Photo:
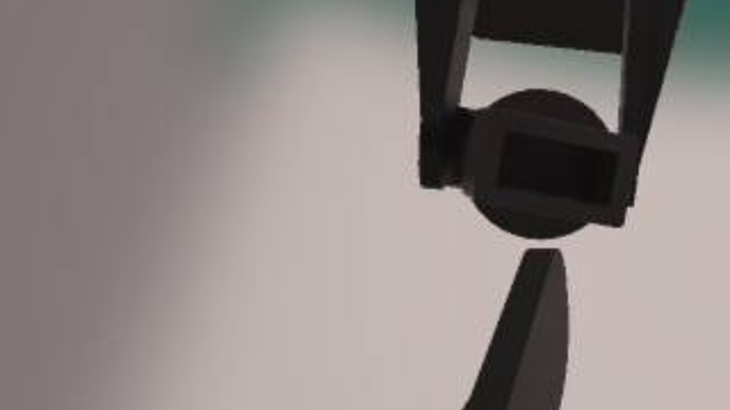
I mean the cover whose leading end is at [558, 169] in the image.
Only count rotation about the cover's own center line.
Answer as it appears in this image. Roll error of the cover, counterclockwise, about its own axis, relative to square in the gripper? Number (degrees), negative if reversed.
-6
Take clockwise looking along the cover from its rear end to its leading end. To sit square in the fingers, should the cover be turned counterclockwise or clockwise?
Clockwise
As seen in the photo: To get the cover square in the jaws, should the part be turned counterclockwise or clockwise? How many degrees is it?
Counterclockwise, 6 degrees
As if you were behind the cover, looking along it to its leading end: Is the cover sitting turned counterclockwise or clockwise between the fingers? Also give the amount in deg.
Counterclockwise, 6 degrees
